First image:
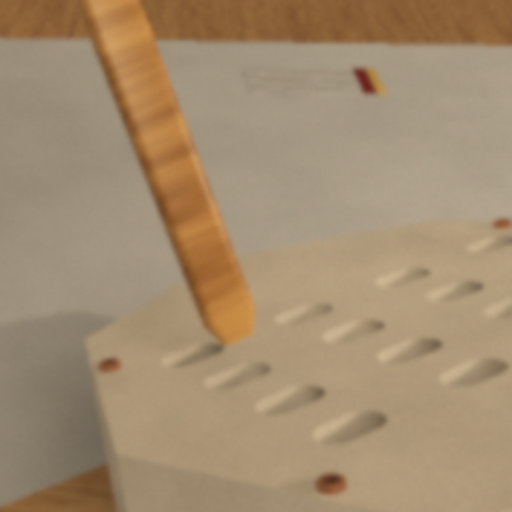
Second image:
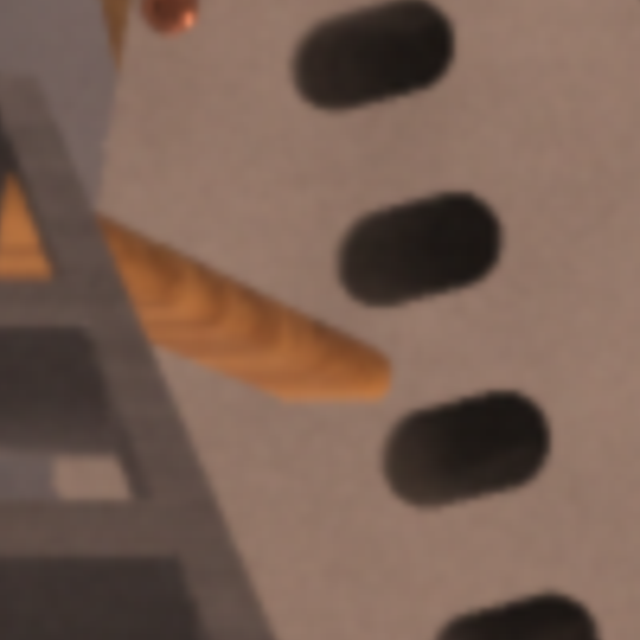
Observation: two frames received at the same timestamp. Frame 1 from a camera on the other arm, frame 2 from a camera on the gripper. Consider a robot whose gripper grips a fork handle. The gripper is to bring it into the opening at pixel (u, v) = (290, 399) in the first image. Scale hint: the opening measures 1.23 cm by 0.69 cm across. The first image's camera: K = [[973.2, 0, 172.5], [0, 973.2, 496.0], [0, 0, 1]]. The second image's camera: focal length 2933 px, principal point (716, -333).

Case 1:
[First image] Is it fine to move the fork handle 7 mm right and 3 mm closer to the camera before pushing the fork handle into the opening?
Not yet. Tilt the fork handle's back end 15° right and 11° closer to the camera, pivoting on its leading end. Twist it 14° counterclockwise, as seen from its back end. Then make that move, and slide it straight in.
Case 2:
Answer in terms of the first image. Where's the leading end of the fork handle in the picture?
(238, 339)
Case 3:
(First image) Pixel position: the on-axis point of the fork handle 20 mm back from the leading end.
(191, 217)
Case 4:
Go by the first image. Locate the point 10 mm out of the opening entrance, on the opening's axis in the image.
(285, 340)
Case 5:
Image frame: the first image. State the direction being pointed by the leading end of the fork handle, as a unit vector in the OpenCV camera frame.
[0.38, 0.88, 0.29]
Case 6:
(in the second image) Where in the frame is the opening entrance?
(465, 449)
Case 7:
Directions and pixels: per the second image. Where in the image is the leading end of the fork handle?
(354, 384)
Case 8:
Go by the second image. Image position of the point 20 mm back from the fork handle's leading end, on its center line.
(227, 327)
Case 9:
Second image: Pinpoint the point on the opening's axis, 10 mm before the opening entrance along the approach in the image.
(437, 467)
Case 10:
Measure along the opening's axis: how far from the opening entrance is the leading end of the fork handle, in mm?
10 mm
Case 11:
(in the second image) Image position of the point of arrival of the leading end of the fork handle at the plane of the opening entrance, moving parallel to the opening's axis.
(385, 370)
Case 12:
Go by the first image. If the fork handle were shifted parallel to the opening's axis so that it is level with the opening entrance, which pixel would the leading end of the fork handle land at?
(244, 396)
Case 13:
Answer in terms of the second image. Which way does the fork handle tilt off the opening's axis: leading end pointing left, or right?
Right
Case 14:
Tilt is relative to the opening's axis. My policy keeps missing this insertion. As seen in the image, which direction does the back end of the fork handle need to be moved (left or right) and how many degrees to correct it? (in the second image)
Right, 11 degrees
